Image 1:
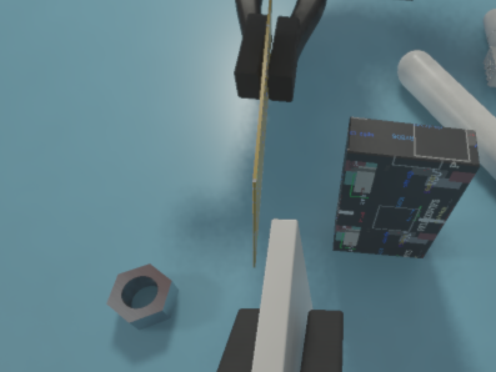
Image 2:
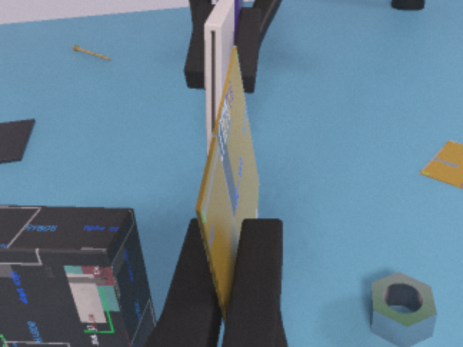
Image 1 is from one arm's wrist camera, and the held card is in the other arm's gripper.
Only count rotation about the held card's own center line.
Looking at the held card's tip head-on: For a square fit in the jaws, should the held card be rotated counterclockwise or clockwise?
counterclockwise

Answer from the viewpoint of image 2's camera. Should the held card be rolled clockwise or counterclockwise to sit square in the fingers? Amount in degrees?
clockwise, 6°

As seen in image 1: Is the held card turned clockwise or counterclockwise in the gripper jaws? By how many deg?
clockwise, 6°
